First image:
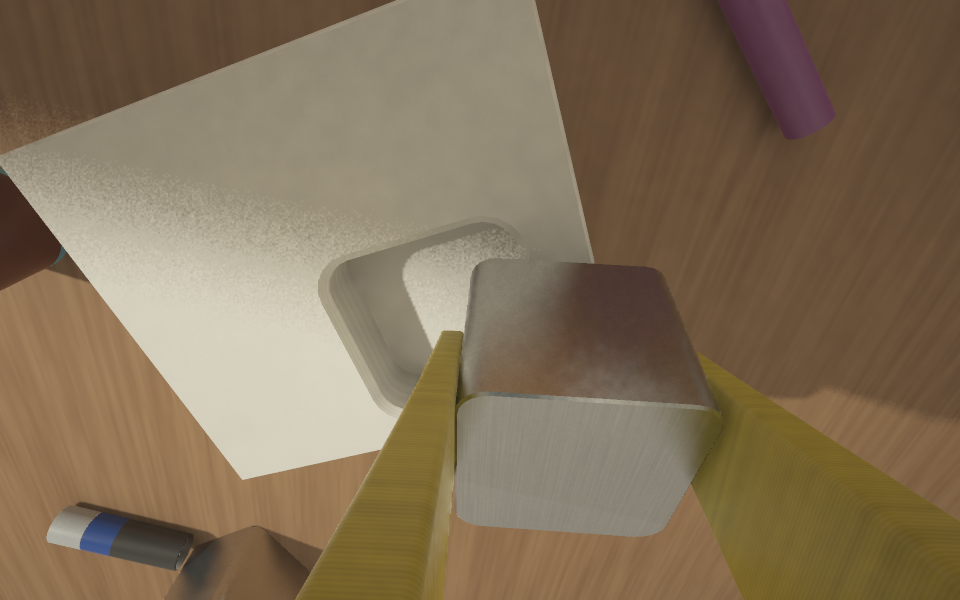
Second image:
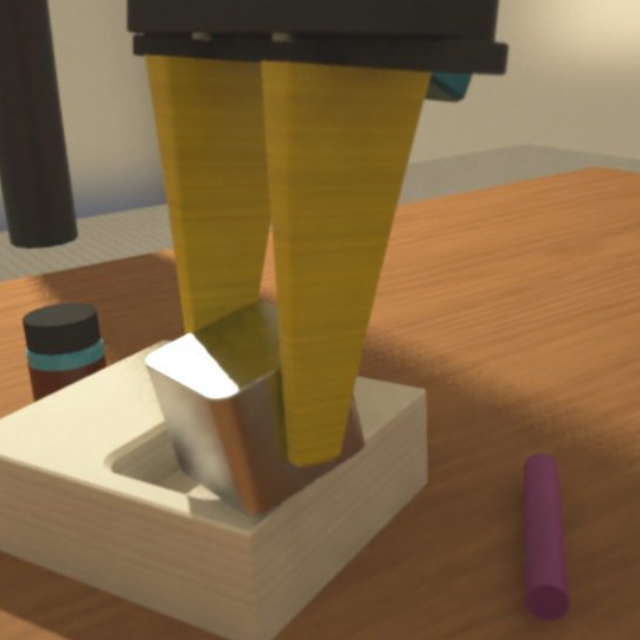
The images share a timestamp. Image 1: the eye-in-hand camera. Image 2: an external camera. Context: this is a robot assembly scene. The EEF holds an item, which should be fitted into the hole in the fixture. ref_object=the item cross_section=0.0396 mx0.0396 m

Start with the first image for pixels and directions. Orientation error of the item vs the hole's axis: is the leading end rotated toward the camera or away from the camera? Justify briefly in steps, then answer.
If it were straight, the item would be seen about 33° from end-on
It's seen about 43° from end-on
Its back end leans 43 - 33 = 10° away from the camera, so its leading end points toward the camera
Answer: toward
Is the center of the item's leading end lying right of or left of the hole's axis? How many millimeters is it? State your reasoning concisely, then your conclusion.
Leading end at [557, 334], hole at [442, 330]
Gap along the axis ≈ 5.6 mm
Pushed straight in, it lands at [555, 321]
Its miss has a component of 112.5 px right
Scale that way ≈ 4.25 px/mm
Offset = 112.5 / 4.25 = 26.5 mm
Answer: 26.5 mm right
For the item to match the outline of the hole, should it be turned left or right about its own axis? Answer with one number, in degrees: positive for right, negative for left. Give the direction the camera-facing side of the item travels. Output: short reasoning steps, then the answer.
Across its leading end, its midline runs from [471, 328] to [645, 339]
Matched to the hole, that would run from [475, 350] to [647, 316]
So it's rolled about 20° right
Answer: -20
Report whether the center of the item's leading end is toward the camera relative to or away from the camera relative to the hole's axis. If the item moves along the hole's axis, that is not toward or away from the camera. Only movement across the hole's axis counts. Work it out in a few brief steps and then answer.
The first image: leading end at [557, 334], hole at [442, 330]
The second image: leading end at [271, 456], hole at [210, 447]
Let g be the gap along the axis, d the offset away from the first image's camera, and s the offset to the right in the first image
s ≈ 26.5 mm
In the first image it looks -3.9 mm out along the axis: 0.54 g + 0.82 d - 0.18 s = -3.9
In the second image it looks -4.3 mm out along the axis: 0.9 g - 0.24 d - 0.38 s = -4.3
Solving: g = 5.7 mm, d = -2.7 mm
Answer: toward
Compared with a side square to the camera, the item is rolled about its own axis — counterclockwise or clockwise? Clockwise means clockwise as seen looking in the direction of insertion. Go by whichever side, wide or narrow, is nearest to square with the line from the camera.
clockwise
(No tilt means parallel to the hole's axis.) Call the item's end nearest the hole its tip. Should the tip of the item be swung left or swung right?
It should be swung left.
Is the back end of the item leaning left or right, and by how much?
Left, 2°
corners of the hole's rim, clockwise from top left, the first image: [314, 273], [507, 215], [558, 382], [391, 420]
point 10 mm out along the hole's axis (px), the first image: [438, 354]
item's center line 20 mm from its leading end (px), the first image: [565, 406]
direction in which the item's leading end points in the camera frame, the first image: [0.05, -0.63, 0.78]
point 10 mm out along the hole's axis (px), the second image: [206, 416]
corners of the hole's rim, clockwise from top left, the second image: [98, 464], [198, 404], [316, 431], [224, 501]
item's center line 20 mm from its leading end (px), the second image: [254, 393]
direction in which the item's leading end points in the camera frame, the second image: [0.21, 0.88, 0.43]
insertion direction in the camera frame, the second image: [0.05, 0.94, 0.34]
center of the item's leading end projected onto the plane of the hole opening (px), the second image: [273, 474]
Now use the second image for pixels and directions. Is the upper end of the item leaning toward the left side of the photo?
Yes
